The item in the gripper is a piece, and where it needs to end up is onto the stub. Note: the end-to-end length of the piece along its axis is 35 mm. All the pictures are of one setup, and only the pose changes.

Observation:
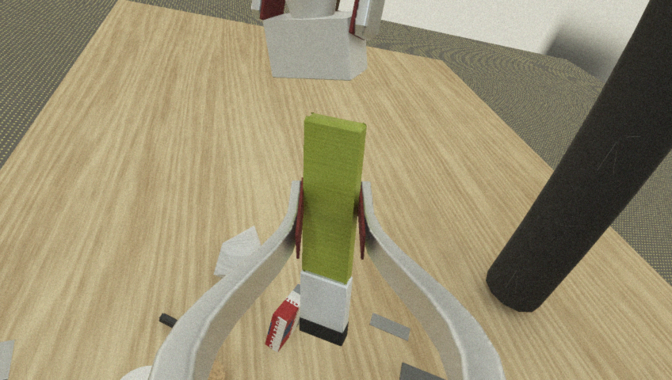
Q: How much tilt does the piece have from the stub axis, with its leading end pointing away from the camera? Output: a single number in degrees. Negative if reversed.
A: -2

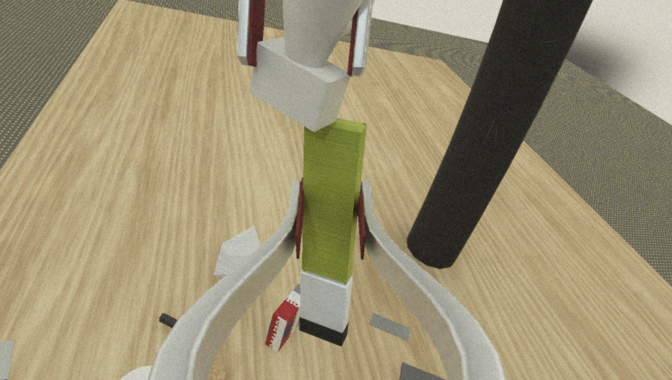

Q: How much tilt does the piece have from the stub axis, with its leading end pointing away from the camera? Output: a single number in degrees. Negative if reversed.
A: 7

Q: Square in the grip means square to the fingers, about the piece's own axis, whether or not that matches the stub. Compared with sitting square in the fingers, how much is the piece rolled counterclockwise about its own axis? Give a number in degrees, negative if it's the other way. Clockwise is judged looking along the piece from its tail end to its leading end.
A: -25

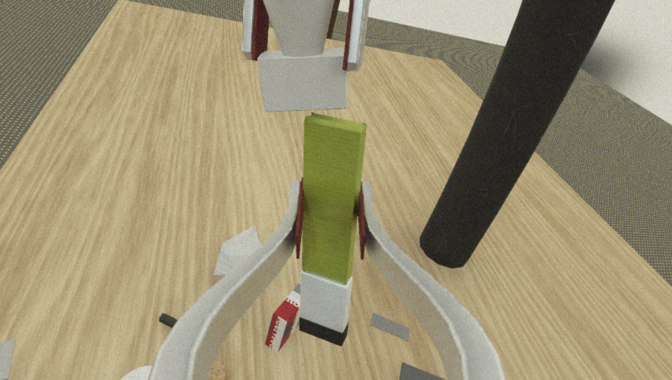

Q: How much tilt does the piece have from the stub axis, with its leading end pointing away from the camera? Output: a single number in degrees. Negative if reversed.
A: -2

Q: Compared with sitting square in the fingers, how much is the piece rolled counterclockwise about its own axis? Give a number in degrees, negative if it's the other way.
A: 12

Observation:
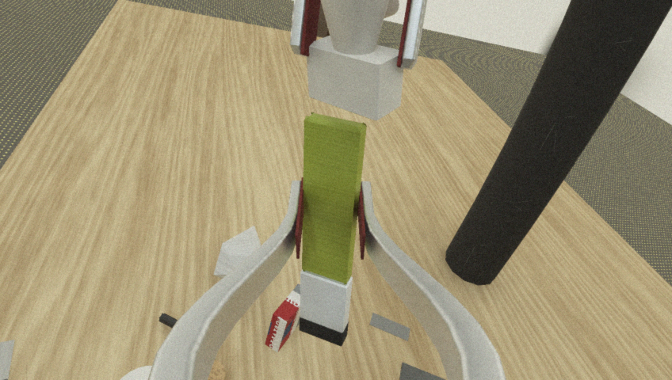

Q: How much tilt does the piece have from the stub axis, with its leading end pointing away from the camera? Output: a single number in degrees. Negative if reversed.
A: 5

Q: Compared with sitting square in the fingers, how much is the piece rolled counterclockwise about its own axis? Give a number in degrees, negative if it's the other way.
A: -25

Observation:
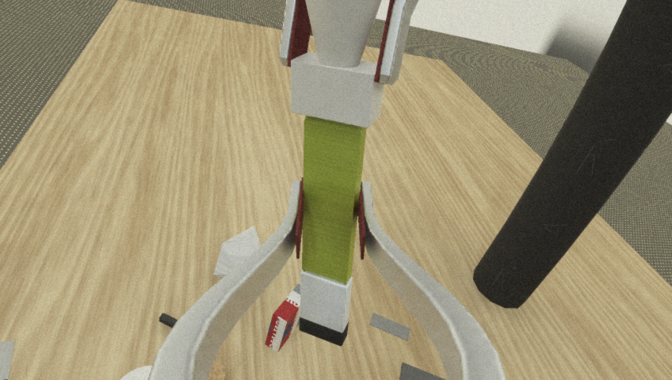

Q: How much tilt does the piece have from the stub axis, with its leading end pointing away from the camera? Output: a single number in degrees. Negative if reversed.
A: 0

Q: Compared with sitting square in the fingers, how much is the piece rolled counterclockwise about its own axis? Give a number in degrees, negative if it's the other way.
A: 0

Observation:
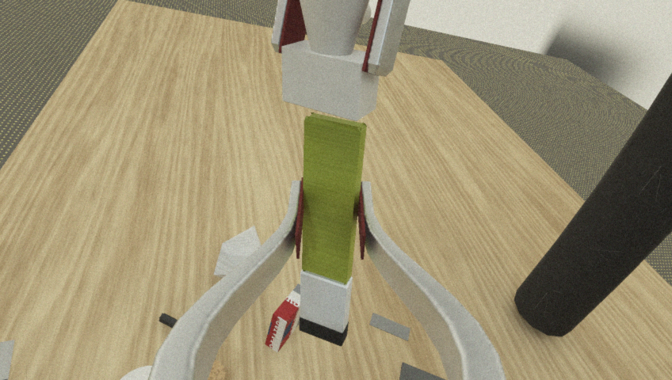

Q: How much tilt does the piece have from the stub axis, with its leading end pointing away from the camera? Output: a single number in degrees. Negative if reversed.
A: 0

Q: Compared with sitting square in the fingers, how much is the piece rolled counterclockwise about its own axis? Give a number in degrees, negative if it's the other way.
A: 0

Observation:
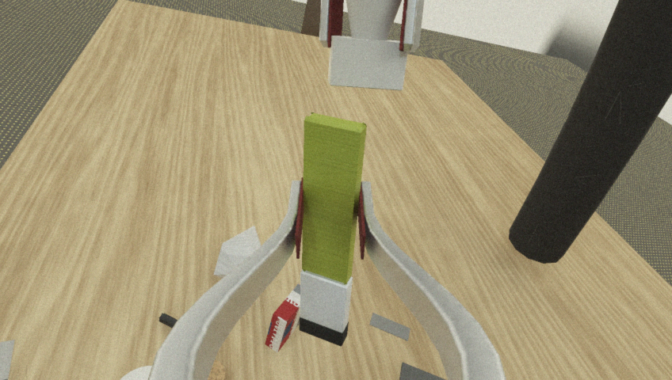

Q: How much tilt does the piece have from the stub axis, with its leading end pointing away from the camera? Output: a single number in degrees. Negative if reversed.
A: -9

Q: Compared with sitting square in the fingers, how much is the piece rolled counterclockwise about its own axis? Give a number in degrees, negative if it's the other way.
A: 27

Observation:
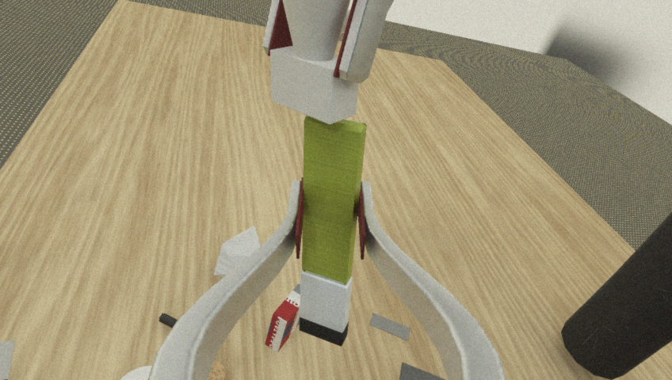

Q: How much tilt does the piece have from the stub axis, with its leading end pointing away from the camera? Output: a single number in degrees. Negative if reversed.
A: 0

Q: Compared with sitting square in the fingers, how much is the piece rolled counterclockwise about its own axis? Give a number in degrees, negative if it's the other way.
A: 0
